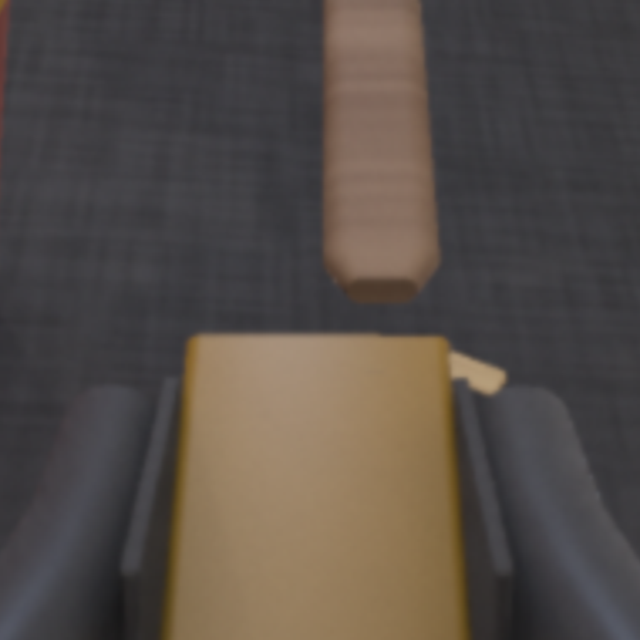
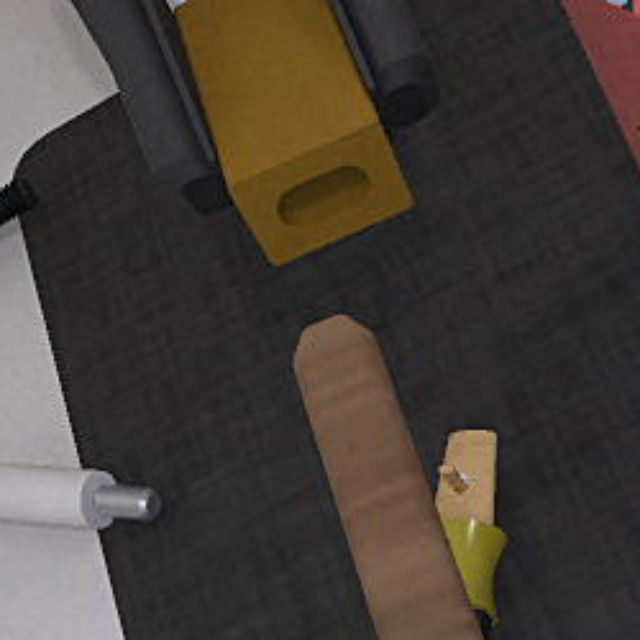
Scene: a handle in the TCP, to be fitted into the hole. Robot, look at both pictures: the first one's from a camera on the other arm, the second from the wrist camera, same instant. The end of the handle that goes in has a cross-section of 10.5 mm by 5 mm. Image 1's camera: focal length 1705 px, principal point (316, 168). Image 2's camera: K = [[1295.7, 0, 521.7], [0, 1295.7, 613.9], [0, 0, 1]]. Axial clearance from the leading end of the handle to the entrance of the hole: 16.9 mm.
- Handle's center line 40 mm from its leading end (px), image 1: (373, 35)
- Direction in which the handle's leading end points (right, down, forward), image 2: [-0.31, -0.82, 0.48]
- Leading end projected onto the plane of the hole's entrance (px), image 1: (387, 433)
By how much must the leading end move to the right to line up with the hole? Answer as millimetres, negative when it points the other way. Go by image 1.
-5.4
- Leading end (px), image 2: (326, 328)
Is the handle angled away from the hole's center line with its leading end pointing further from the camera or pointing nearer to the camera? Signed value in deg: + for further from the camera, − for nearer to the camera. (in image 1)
0
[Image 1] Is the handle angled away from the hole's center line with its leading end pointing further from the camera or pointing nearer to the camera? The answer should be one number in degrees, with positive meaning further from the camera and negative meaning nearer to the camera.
0
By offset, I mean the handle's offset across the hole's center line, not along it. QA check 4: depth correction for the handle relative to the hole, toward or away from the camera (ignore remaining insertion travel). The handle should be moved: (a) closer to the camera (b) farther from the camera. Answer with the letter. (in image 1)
a
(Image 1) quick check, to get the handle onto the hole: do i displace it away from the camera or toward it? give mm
toward the camera, 3.6 mm
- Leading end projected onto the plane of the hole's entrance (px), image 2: (294, 233)
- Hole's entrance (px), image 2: (324, 197)
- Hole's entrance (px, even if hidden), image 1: (318, 402)
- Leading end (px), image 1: (382, 290)
